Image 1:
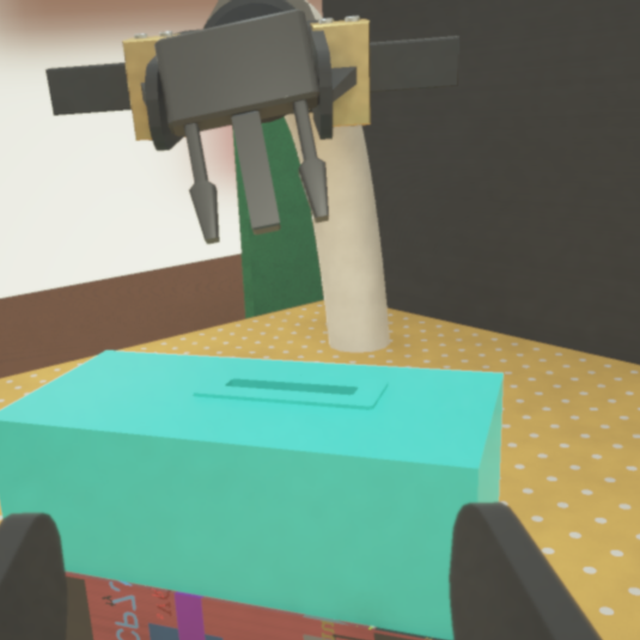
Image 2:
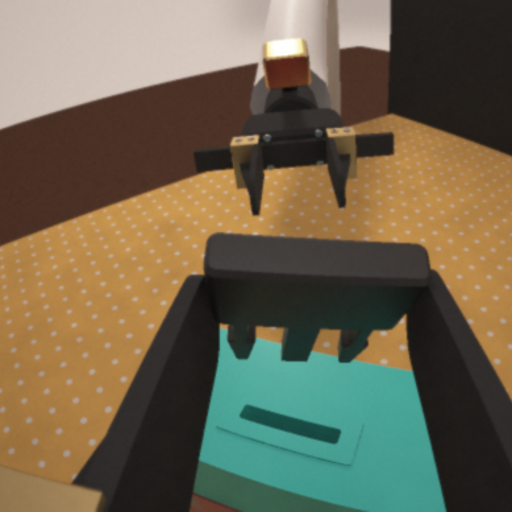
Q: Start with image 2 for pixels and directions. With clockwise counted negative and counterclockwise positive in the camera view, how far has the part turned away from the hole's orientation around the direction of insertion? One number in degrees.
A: +20°
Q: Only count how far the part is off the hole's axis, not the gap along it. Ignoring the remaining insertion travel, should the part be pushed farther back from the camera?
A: Yes.
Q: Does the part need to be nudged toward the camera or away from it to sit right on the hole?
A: Away from it
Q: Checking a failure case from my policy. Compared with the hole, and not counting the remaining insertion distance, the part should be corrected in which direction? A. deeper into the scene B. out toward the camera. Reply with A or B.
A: A
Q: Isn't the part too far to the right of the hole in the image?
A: Yes
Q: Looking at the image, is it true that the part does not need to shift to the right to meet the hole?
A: Yes
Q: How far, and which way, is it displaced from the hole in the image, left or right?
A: 3.5 mm right
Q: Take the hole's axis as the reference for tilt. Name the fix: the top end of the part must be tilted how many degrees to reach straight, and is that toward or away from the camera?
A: 24 degrees away from the camera
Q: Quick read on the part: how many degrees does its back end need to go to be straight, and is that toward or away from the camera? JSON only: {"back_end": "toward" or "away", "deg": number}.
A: {"back_end": "away", "deg": 24}
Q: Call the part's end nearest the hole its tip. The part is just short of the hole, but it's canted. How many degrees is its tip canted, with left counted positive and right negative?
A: +6°
